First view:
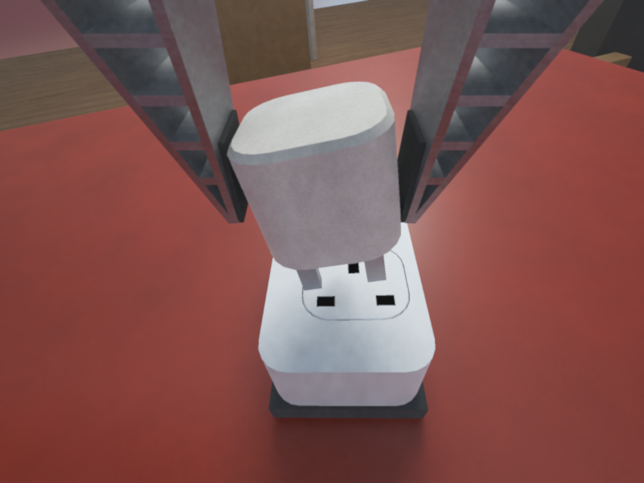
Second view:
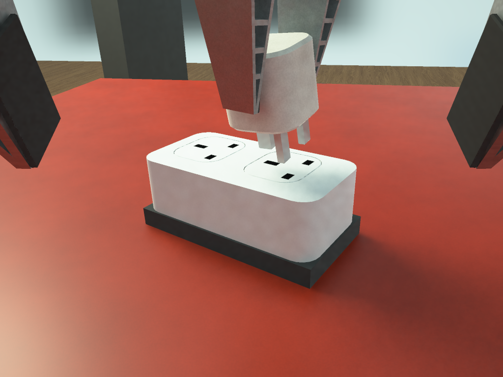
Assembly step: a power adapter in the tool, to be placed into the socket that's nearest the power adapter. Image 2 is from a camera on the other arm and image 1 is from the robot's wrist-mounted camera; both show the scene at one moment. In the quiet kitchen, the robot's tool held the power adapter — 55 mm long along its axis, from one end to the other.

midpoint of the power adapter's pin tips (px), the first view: (343, 262)
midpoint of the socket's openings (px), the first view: (354, 280)
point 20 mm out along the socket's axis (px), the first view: (354, 245)
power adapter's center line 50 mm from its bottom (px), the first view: (312, 132)
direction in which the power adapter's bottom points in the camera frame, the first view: [0.21, 0.73, 0.65]
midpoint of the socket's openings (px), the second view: (283, 165)
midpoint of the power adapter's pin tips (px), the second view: (279, 149)
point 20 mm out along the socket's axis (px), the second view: (283, 130)
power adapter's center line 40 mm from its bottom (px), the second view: (268, 75)
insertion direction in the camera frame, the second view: [0.02, 0.90, 0.44]
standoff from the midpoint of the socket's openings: 10.9 mm
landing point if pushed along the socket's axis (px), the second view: (279, 168)
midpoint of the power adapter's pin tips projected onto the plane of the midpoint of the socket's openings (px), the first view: (344, 279)

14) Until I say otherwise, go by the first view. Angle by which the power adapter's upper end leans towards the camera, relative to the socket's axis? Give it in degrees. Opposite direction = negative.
-4

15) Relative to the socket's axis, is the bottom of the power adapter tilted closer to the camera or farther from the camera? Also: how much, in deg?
closer, 4 degrees

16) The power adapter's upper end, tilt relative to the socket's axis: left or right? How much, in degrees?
left, 8 degrees

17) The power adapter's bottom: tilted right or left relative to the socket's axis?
right
